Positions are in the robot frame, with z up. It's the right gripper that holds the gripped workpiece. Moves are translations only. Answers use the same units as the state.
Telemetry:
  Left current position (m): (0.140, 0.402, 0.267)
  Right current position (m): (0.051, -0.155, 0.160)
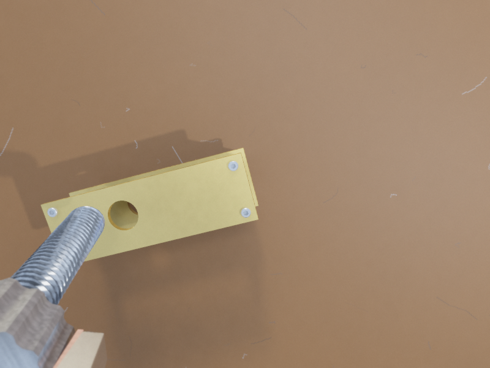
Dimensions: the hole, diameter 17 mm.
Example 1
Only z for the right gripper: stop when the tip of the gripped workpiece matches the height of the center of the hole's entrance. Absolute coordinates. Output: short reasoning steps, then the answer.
Now at (0.051, -0.155, 0.160)
Move by (0.000, 0.000, -0.034)
x: 0.051 + 0.000 = 0.051
y: -0.155 + 0.000 = -0.155
z: 0.160 - 0.034 = 0.126
Answer: (0.051, -0.155, 0.126)

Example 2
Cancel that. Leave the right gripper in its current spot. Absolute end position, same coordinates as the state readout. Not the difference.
(0.051, -0.155, 0.160)
